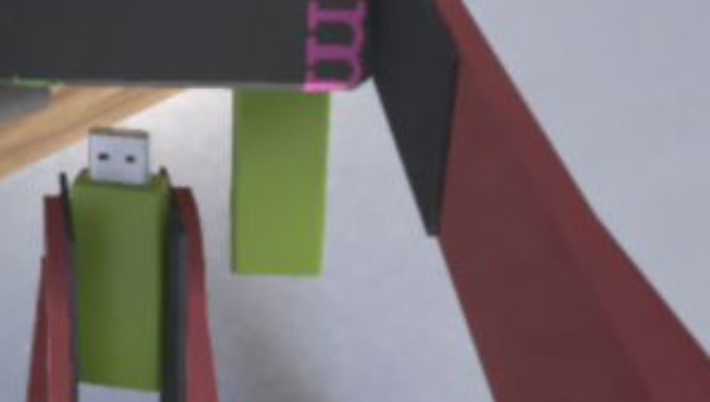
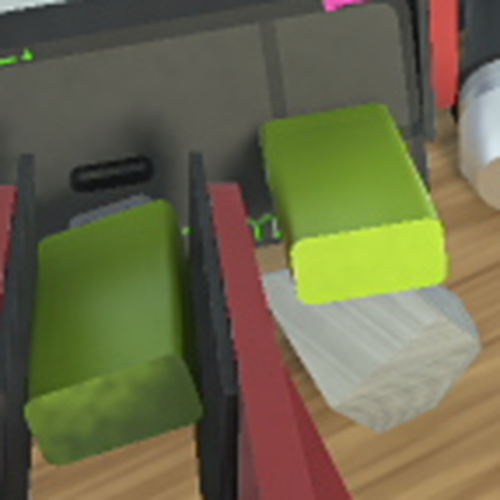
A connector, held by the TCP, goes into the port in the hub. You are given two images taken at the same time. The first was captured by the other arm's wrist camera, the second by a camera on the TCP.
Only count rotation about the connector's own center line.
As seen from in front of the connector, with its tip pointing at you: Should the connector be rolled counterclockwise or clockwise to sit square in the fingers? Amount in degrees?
counterclockwise, 19.6°
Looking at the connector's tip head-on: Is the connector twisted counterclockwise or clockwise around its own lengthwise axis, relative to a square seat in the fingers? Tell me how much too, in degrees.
clockwise, 19.6°
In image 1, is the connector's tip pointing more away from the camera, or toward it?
toward
